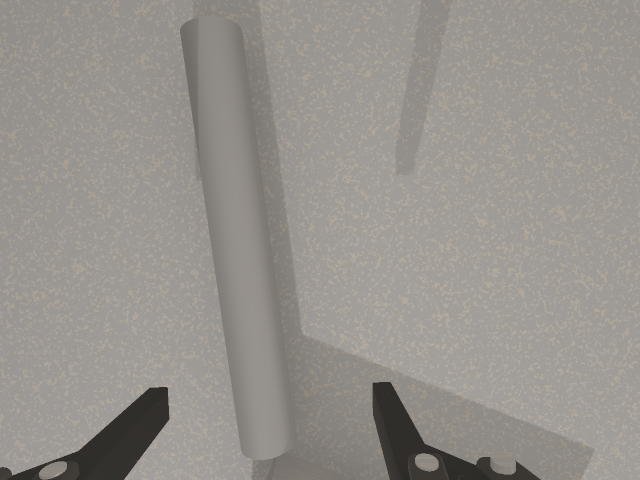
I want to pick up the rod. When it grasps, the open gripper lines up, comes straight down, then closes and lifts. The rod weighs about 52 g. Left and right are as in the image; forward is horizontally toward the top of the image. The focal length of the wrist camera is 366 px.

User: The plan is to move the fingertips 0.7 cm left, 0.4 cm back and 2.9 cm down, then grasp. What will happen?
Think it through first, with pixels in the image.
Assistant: Open fingertips: [182, 377] and [345, 373]
Their height above the table: 0.8 cm
Way in: clear.
The fingers overlap it by 1.4 cm from their tips.
Width at the pads: 2.2 cm
Once gripped, the pads press on it about 5° from head-on.
Weight: about 52 g
Center of mass: [241, 244], 5.2 cm horizontally from the middle of where it's gripped
The pads can hold that.
Answer: It's held firmly, and lifts cleanly.

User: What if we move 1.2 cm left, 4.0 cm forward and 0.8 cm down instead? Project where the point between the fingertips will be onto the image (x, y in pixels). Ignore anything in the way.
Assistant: [237, 269]

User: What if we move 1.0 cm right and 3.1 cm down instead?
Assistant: [306, 361]

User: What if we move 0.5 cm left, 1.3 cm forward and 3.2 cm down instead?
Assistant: [268, 329]

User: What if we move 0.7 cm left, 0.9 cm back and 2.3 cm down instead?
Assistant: [260, 393]

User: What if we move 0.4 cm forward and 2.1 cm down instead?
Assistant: [278, 361]

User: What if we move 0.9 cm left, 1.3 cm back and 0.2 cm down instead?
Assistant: [244, 436]

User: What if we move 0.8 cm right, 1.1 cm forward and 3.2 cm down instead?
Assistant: [302, 333]
